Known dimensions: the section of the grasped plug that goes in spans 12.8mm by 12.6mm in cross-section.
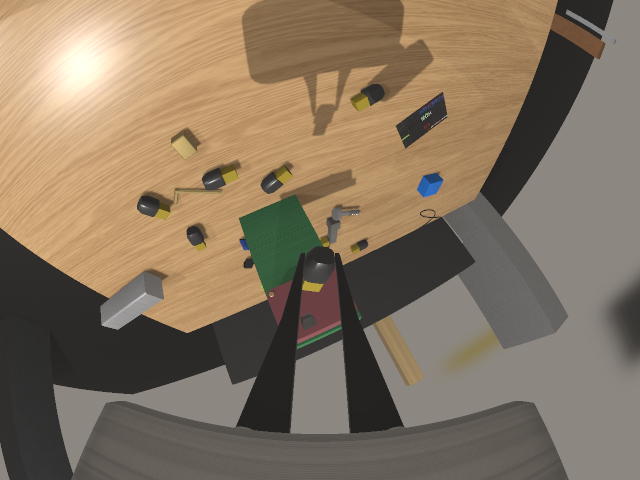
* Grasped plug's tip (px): [310, 283]
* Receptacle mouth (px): [308, 320]
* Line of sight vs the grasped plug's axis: 31°
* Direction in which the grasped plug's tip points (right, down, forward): [-0.25, 0.60, 0.76]
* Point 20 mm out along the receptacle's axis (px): [305, 315]
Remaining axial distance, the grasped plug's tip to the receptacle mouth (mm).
Unclear from nearly end-on: probably 62 to 87 mm. A side view would settle it.
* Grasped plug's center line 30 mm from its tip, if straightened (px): [304, 265]
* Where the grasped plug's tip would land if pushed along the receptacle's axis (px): [317, 308]
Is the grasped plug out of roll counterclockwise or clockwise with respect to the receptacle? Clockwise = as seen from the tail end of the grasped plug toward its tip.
Clockwise
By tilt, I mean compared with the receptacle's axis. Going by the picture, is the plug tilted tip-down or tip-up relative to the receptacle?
tip-down
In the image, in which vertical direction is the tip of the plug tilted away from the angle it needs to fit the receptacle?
Down
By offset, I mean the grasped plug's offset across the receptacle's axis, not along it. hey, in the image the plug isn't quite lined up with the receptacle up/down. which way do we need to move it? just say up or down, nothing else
down
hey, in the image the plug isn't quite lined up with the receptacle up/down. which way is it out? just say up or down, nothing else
up
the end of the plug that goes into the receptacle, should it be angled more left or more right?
right
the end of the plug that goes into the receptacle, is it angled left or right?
left
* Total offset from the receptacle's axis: 15.3 mm
